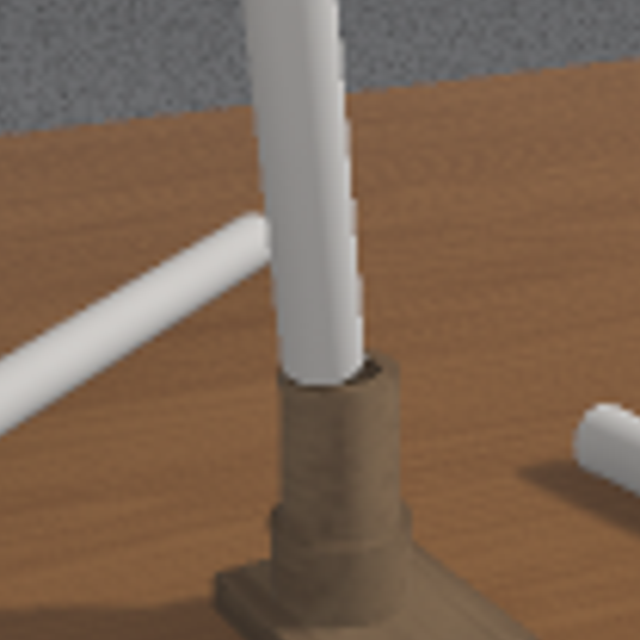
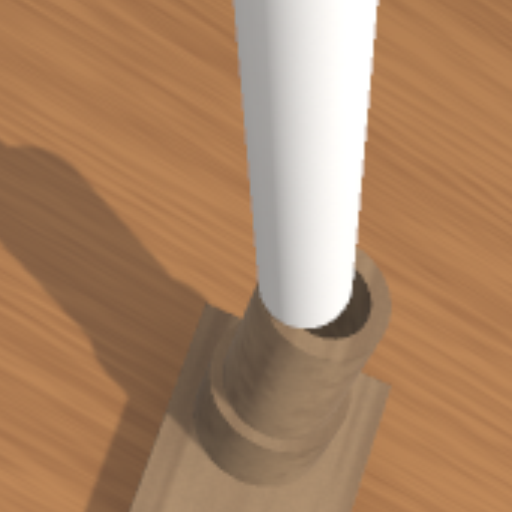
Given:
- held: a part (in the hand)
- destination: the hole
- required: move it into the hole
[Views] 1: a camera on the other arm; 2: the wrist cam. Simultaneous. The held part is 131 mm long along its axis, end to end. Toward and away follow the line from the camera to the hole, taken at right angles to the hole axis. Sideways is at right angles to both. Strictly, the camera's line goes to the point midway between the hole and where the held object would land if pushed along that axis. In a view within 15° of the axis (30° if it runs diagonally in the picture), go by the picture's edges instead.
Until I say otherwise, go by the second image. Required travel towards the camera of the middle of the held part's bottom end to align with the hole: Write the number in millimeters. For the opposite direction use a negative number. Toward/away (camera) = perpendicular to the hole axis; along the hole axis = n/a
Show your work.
The second image: bottom at [305, 281], hole at [326, 296]
The first image: bottom at [322, 357], hole at [338, 369]
Let g be the gap along the axis, d the offset away from the second image's camera, and s the offset to the right in the second image
s ≈ -3.5 mm
In the second image it looks 0.2 mm out along the axis: 0.58 g + 0.81 d + 0.01 s = 0.2
In the first image it looks 1.7 mm out along the axis: 0.92 g + 0.36 d + 0.15 s = 1.7
Solving: g = 3.2 mm, d = -2.0 mm
=> -2.0
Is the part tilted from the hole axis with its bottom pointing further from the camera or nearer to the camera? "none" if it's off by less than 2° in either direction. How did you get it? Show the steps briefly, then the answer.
Bottom at [305, 281]
50 mm back along its center line: [305, 71]
If it were straight, that would be at [441, 1]
The difference has a component of 110.9 px nearer to the camera
At about 8.22 px/mm, that's 110.9 / 8.22 = 13.5 mm
Its rear end leans asin(13.5 / 50) = 16° that way, so its bottom points further from the camera
=> Further
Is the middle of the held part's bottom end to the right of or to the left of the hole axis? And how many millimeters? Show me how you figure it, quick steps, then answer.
Bottom at [305, 281], hole at [326, 296]
Gap along the axis ≈ 3.3 mm
Pushed straight in, it lands at [299, 294]
Its miss has a component of 25.5 px to the left
Scale that way ≈ 7.33 px/mm
Offset = 25.5 / 7.33 = 3.5 mm
=> Left, 3.5 mm
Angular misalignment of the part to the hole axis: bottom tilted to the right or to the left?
Right
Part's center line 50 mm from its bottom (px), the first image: [297, 85]
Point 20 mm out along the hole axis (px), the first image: [337, 246]
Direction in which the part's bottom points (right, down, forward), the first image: [0.06, 0.81, 0.58]
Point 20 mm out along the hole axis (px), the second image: [372, 208]
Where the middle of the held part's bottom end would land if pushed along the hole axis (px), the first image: [323, 377]
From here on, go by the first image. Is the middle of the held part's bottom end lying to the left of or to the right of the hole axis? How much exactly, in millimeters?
Left, 2.4 mm
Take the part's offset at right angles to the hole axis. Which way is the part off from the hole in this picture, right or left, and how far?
Left, 2.4 mm
